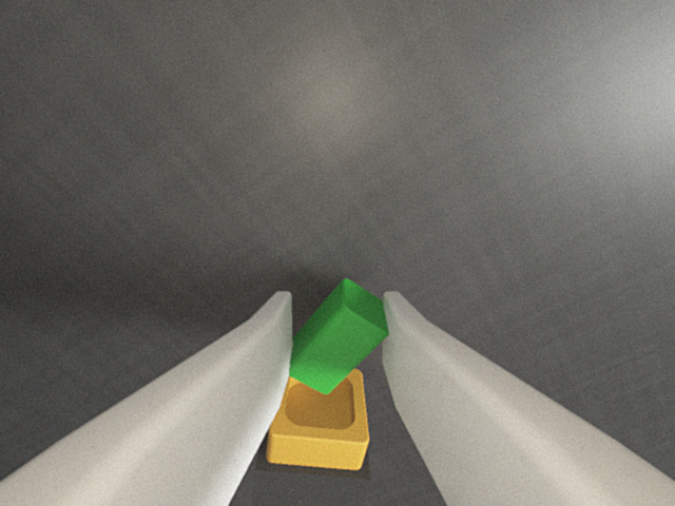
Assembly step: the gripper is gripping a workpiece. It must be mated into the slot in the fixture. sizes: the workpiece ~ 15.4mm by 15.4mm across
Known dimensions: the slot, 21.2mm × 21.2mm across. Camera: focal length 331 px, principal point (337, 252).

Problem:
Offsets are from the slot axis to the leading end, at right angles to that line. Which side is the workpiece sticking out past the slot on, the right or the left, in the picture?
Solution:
left
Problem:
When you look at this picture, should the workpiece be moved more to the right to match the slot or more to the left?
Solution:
right
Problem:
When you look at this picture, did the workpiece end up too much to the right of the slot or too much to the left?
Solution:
left
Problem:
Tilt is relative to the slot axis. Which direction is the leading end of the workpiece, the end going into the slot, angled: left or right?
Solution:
left
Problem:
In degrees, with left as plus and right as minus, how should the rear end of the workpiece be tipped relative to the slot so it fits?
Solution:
+26.7°
